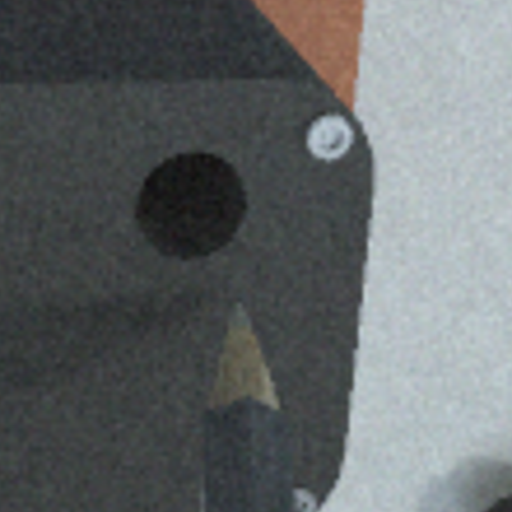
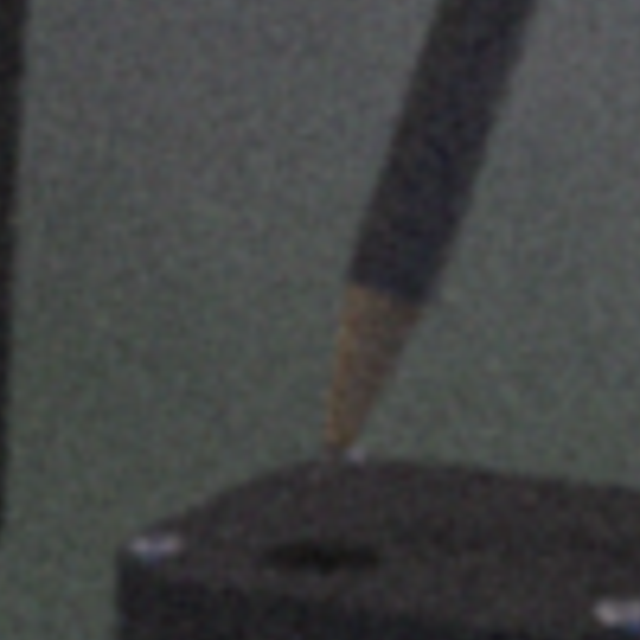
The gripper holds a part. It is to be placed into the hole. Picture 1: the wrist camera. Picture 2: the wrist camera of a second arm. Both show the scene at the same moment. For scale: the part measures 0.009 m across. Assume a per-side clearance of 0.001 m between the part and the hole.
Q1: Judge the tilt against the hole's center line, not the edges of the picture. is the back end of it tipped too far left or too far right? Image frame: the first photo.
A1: left
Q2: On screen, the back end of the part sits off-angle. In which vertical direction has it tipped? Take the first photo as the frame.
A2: Down
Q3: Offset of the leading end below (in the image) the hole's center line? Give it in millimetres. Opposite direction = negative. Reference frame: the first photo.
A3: 9.6
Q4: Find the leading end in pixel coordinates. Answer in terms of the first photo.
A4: [239, 306]
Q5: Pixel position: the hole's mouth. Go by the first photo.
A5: [191, 206]
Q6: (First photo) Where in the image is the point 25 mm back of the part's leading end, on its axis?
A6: [246, 472]
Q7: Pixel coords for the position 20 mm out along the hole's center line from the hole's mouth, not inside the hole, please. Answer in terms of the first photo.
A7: [248, 293]
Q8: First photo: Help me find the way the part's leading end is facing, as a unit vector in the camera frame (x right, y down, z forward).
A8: [-0.04, -0.69, 0.72]
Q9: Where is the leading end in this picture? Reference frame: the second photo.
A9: [320, 493]
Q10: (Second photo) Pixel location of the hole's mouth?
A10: [322, 557]
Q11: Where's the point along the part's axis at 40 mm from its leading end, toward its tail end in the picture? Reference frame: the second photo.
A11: [458, 87]
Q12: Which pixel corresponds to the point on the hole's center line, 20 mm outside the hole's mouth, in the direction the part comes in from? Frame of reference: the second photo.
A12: [330, 336]
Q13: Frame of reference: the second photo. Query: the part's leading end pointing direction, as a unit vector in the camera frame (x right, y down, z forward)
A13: [-0.32, 0.95, 0.00]
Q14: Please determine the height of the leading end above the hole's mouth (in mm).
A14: 3.3 mm
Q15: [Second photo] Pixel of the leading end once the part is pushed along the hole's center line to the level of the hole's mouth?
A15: [319, 527]
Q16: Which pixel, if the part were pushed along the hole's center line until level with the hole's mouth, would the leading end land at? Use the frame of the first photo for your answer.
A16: [230, 292]
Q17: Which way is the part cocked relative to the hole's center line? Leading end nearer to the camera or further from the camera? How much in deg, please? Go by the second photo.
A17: nearer, 4.7°
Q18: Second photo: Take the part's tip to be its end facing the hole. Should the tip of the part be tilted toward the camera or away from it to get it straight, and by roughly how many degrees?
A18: Away from the camera, 4.7°
